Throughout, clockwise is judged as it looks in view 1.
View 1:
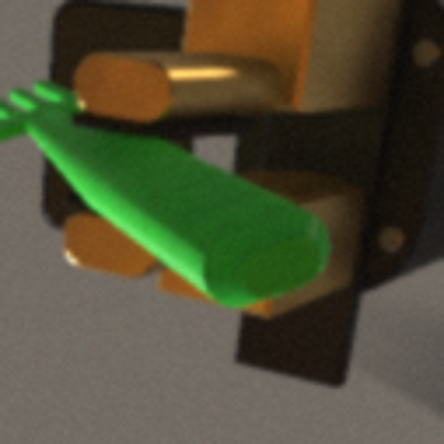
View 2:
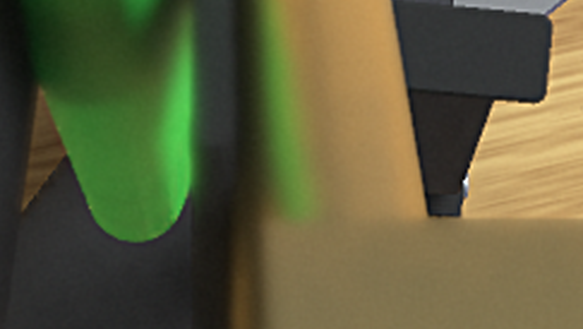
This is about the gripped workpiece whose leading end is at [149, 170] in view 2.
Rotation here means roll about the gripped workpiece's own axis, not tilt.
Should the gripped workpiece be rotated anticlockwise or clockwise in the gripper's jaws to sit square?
clockwise

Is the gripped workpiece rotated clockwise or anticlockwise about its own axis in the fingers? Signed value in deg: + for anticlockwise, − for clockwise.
20
